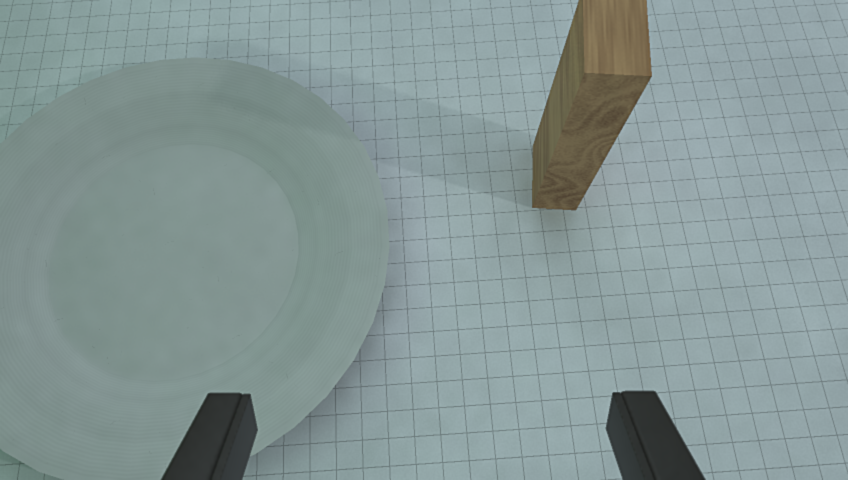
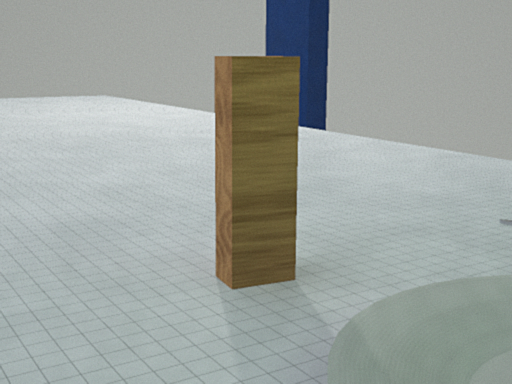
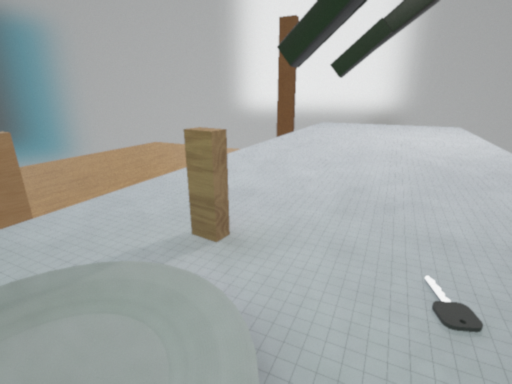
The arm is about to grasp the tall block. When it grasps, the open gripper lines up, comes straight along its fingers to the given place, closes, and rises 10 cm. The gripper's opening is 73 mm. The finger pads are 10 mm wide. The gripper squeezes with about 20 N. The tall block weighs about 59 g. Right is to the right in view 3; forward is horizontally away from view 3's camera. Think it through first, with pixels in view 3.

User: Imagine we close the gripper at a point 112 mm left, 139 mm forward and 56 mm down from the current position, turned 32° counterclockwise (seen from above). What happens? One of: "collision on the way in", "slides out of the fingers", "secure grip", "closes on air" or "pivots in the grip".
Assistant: Open fingertips: (188, 132) and (174, 141)
Their height above the table: 108 mm
Way in: clear.
The fingers overlap it by 21 mm from their tips.
They meet a corner or a slope.
That's too steep for friction to hold.
Answer: slides out of the fingers
